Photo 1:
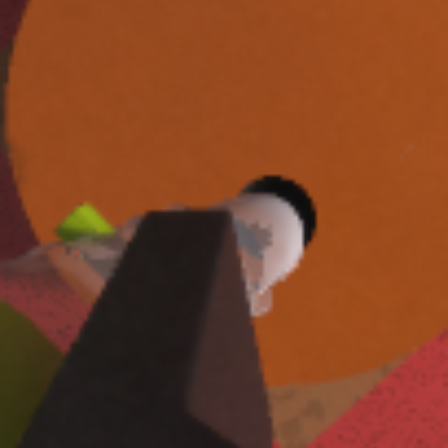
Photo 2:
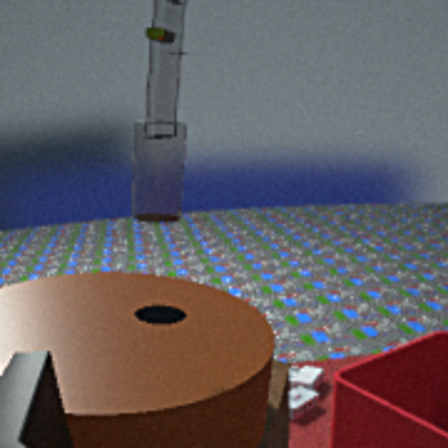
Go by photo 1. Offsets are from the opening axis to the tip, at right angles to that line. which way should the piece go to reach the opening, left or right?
left
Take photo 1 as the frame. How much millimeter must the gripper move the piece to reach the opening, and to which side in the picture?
3 mm to the left
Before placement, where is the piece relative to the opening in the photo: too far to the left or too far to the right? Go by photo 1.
It's too far to the right.
